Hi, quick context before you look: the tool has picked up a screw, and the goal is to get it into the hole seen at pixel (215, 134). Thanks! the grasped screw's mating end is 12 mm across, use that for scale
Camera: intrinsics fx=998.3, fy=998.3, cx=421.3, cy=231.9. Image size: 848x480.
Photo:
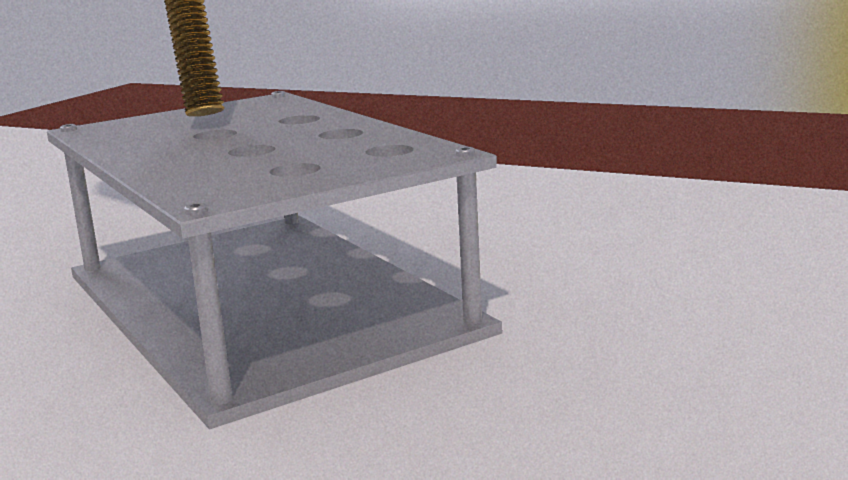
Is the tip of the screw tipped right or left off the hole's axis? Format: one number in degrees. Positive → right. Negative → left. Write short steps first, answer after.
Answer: Tip at [205, 112]
30 mm back along its center line: [186, 13]
If it were straight, that would be at [192, 9]
The difference has a component of 6.3 px left
At about 3.51 px/mm, that's 6.3 / 3.51 = 1.8 mm
Its tail end leans asin(1.8 / 30) = 3° that way, so its tip points right
So: 3
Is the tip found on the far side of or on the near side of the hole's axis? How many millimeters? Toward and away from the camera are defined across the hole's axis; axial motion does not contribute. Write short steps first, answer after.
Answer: Tip at [205, 112], hole at [215, 134]
Gap along the axis ≈ 4.9 mm
Pushed straight in, it lands at [207, 128]
Its miss has a component of 6.8 px to the far side
Scale that way ≈ 0.7 px/mm
Offset = 6.8 / 0.7 = 9.7 mm
So: 9.7 mm to the far side
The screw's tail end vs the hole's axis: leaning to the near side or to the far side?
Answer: far side
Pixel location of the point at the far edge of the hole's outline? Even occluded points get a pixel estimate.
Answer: [214, 130]
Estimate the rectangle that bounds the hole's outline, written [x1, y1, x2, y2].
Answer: [193, 129, 237, 139]
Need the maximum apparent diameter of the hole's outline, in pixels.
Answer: 44
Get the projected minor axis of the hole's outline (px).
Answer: 9
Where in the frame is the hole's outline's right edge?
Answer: [237, 132]
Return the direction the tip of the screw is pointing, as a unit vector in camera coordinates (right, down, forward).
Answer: [0.19, 0.98, -0.03]
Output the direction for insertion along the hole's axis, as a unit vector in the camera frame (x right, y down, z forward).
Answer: [0.06, 0.95, 0.32]
